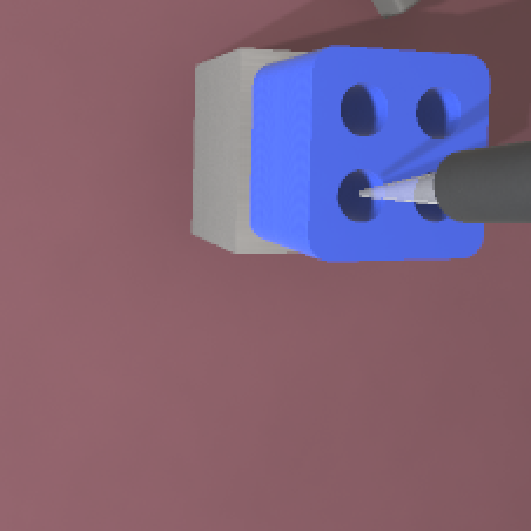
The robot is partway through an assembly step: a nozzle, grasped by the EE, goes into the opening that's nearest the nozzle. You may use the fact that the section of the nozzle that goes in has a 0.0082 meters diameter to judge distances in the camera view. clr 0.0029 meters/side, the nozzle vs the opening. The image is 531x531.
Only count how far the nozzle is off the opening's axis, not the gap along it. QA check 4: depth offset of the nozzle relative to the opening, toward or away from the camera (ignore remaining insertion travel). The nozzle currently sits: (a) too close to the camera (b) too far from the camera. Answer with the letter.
a

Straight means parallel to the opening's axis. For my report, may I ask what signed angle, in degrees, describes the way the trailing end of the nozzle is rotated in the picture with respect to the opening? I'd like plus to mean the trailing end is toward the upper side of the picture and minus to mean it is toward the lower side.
+6°

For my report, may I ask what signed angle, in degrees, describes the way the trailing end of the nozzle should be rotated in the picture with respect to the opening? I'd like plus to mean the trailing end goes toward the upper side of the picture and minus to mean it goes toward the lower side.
-6°

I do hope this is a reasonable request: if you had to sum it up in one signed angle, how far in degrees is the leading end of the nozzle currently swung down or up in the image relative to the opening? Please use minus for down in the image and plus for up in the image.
-6°
